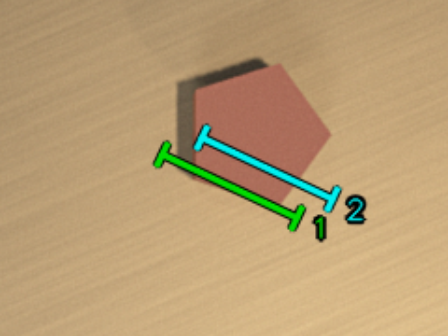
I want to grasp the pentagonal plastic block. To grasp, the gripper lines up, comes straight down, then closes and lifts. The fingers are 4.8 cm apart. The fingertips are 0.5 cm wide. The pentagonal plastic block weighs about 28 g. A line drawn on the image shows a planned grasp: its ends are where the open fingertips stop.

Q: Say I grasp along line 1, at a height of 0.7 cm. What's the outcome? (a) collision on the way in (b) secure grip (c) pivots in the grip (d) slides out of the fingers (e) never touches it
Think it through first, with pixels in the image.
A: Open fingertips: (162, 154) and (296, 217)
Way in: clear.
The fingers overlap it by 1.6 cm from their tips.
Width at the pads: 3.0 cm
Once gripped, the pads press on it about 20° from head-on.
Weight: about 28 g
Center of mass: (253, 135), 1.8 cm horizontally from the middle of where it's gripped
The pads can hold that.
Answer: b
